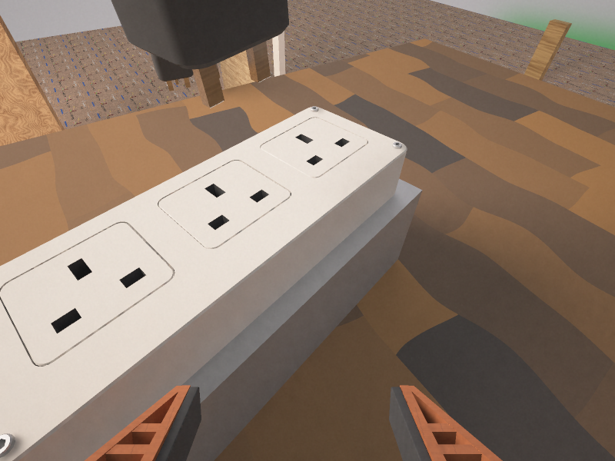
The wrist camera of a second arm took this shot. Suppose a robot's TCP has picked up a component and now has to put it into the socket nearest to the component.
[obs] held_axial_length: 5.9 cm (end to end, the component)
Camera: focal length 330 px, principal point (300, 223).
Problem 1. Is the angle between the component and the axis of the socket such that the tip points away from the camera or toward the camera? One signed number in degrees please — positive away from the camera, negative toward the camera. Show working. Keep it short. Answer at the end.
Tip at (222, 83)
20 mm back along its center line: (207, 23)
If it were straight, that would be at (212, 22)
The difference has a component of 0.7 px toward the camera
At about 0.9 px/mm, that's 0.7 / 0.9 = 0.8 mm
Its top leans asin(0.8 / 20) = 2° that way, so its tip points away from the camera
=> 2

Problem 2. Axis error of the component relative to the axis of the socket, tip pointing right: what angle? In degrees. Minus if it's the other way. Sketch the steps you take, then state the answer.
Tip at (222, 83)
20 mm back along its center line: (207, 23)
If it were straight, that would be at (212, 22)
The difference has a component of 4.8 px left
At about 3.11 px/mm, that's 4.8 / 3.11 = 1.5 mm
Its top leans asin(1.5 / 20) = 4° that way, so its tip points right
=> 4

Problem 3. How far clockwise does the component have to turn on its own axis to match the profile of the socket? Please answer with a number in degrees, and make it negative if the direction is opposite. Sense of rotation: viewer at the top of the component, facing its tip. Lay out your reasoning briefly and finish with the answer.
Across its tip, its midline runs from (190, 98) to (250, 69)
Matched to the socket, that would run from (190, 98) to (250, 69)
So it's rolled about 0°
=> 0

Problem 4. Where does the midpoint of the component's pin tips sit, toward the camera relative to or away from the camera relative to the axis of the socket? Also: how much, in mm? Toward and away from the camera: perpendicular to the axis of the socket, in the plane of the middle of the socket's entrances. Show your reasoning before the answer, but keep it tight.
Tip at (222, 83), socket at (225, 198)
Gap along the axis ≈ 43.0 mm
Pushed straight in, it lands at (237, 175)
Its miss has a component of 20.5 px away from the camera
Scale that way ≈ 1.4 px/mm
Offset = 20.5 / 1.4 = 14.6 mm
=> away, 14.6 mm
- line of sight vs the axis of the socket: 50°
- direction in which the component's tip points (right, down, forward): [0.06, 0.65, 0.75]
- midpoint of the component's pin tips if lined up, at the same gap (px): (205, 102)
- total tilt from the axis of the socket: 5°
